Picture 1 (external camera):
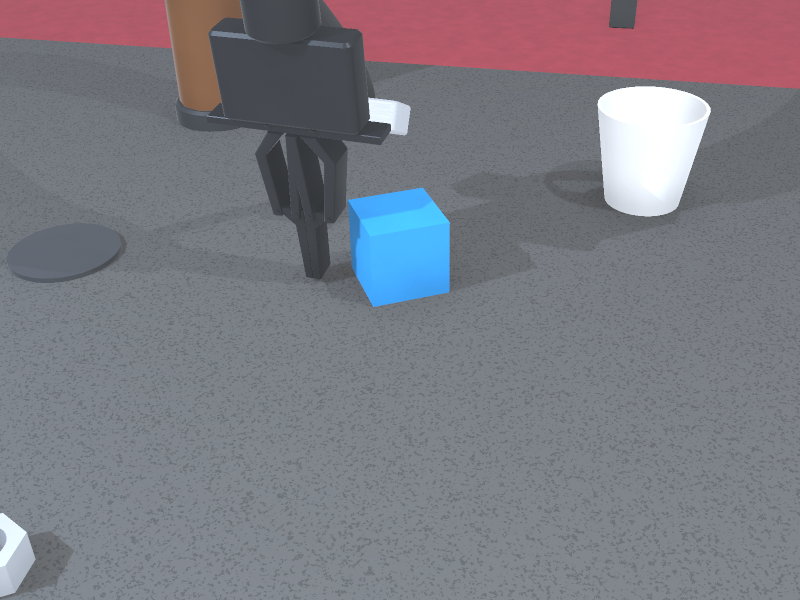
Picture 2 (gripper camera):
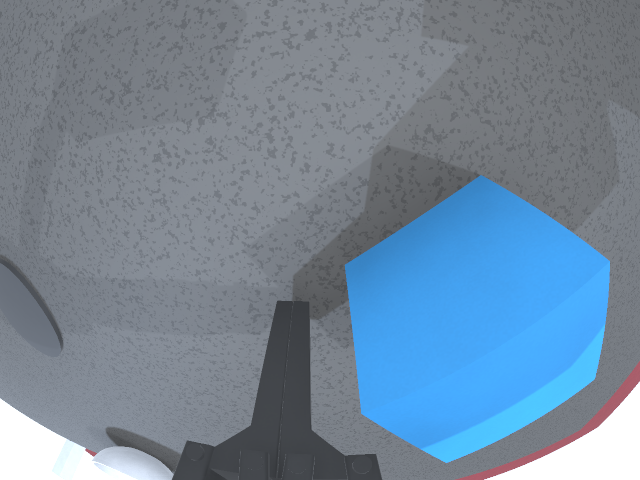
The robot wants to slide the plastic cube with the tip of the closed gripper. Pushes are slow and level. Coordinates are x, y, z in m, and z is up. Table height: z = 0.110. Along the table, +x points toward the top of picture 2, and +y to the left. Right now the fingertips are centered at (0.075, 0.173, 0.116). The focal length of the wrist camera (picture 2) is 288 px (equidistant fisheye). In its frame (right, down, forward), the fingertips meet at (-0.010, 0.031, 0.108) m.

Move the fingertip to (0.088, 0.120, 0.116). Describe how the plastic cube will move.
It slides along with almost no turn.
